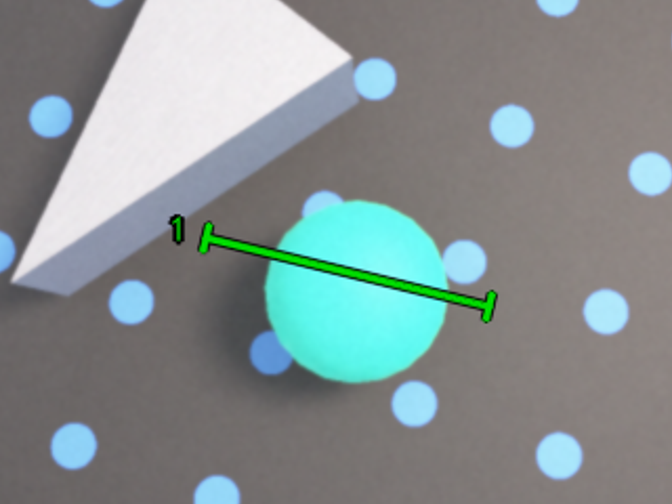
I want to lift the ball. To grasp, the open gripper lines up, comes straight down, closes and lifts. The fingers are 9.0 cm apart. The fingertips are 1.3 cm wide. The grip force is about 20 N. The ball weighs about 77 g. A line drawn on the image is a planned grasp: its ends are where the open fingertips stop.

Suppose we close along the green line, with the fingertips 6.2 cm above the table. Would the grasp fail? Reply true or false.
true
